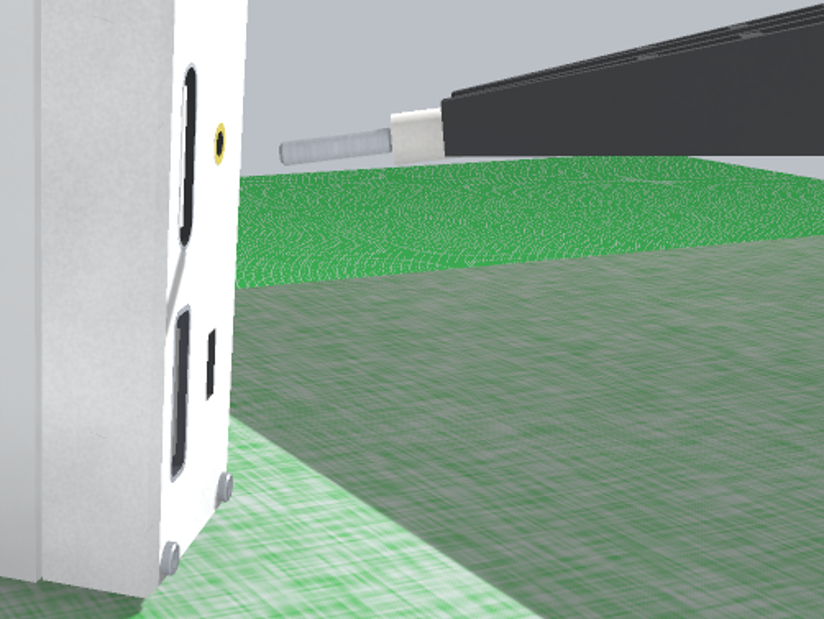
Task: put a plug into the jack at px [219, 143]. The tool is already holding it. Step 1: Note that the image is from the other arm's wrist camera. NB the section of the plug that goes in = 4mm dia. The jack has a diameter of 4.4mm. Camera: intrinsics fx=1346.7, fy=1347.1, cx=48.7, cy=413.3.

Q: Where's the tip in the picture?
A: [280, 154]
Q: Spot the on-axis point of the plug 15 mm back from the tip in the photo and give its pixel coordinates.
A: [374, 142]
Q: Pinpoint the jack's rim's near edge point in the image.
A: [216, 143]
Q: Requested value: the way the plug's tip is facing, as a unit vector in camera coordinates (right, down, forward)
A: [-0.94, 0.06, 0.33]
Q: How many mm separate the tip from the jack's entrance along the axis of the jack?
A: 12.2 mm
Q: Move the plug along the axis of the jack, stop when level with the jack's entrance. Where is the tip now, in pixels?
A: [208, 150]
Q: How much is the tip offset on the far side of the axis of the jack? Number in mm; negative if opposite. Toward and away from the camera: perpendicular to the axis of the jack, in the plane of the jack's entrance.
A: -6.8
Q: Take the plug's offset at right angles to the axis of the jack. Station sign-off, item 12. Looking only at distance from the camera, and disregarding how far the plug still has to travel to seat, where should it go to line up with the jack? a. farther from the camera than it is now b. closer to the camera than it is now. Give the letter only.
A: a
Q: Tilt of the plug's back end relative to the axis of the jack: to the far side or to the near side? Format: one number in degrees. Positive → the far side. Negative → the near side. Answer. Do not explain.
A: +4
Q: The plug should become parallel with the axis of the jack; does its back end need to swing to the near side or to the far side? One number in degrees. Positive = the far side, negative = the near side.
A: -4
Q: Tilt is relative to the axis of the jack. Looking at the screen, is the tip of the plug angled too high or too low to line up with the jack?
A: Too low
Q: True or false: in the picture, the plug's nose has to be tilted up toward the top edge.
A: True
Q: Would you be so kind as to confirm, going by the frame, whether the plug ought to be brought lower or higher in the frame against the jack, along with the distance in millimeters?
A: Higher, 1.1 mm
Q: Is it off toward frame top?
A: No
